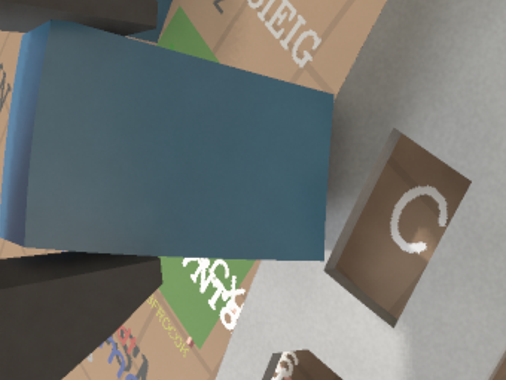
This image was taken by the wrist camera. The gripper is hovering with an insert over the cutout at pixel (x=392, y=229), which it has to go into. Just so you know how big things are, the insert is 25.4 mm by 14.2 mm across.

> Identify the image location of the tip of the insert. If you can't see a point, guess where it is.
(299, 177)
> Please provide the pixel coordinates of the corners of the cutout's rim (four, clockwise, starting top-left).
(393, 127), (472, 181), (393, 328), (323, 270)
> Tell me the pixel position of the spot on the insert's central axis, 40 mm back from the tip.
(64, 140)
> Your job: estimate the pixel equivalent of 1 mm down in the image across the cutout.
6.5
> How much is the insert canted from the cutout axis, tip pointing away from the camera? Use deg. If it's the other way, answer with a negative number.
-12
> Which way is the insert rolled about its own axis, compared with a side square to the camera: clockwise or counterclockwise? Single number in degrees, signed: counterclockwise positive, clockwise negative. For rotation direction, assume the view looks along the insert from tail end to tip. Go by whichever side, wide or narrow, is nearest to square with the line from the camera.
5
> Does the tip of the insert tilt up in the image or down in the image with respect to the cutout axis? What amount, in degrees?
down, 6 deg
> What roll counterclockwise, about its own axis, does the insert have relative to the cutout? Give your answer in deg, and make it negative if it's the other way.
32
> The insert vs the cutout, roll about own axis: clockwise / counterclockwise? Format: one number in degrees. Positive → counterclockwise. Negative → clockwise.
32
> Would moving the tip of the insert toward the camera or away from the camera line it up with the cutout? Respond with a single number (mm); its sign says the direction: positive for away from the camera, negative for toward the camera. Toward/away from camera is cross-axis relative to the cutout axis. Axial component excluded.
-14.6
